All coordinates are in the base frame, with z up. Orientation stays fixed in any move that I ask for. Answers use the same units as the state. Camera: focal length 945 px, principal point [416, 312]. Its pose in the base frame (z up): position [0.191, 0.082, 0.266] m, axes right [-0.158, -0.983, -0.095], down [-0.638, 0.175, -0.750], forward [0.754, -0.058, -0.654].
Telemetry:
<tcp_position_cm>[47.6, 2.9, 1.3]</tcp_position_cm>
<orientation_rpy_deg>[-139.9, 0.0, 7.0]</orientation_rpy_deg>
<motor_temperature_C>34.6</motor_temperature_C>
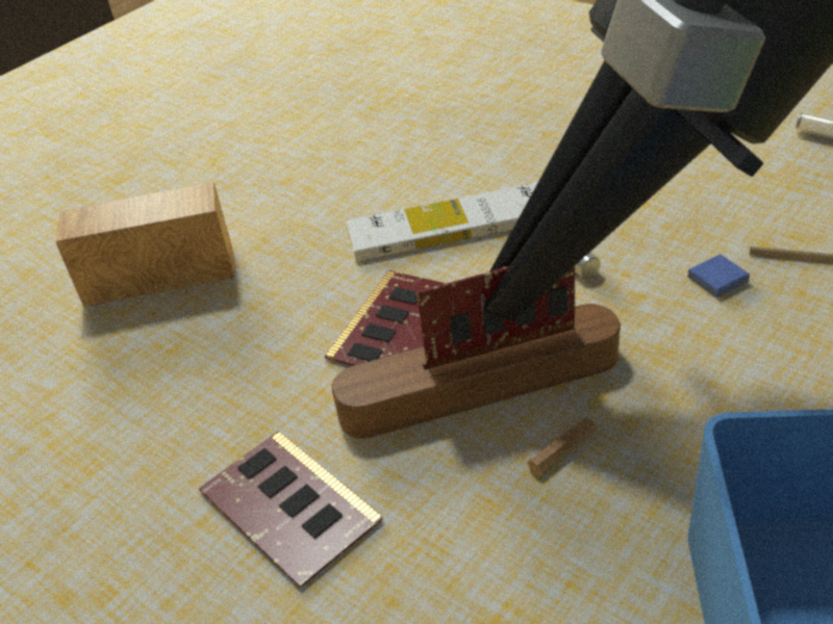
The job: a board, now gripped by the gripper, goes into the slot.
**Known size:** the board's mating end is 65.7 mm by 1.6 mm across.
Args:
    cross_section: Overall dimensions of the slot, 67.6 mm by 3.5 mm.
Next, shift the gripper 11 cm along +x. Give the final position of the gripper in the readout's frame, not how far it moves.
[58.6, 2.9, 1.3]
